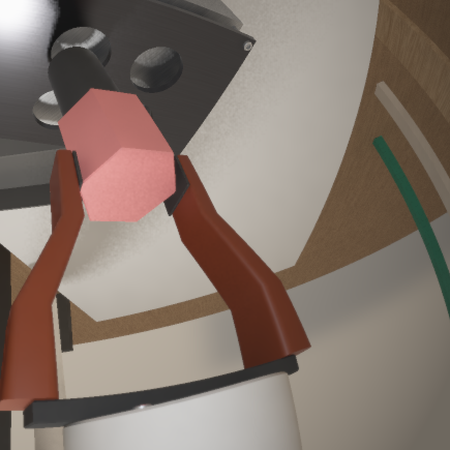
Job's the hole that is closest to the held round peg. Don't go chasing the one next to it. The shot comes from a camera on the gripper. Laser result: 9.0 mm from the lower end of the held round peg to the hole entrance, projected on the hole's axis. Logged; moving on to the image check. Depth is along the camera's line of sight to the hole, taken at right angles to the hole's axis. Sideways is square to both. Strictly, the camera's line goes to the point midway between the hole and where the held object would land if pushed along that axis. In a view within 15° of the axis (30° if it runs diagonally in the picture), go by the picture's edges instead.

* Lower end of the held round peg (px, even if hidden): [73, 69]
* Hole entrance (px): [81, 53]
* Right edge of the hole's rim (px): [110, 45]
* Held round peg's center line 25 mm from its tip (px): [84, 90]
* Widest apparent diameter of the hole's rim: 61 px
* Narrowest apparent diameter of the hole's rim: 50 px
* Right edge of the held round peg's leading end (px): [95, 62]
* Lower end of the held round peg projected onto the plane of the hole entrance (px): [71, 61]
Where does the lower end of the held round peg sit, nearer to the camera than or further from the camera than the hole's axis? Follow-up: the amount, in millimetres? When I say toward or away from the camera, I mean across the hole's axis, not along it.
3.5 mm further
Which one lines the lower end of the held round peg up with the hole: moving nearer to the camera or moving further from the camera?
Nearer
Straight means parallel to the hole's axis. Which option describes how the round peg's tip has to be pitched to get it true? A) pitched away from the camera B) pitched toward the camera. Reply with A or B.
B
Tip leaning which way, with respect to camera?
Away from the camera.
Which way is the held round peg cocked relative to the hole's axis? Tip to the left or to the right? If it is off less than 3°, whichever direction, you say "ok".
Left
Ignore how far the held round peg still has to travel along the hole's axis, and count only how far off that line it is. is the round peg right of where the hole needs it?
no
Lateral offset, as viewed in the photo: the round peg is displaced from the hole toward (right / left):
Left
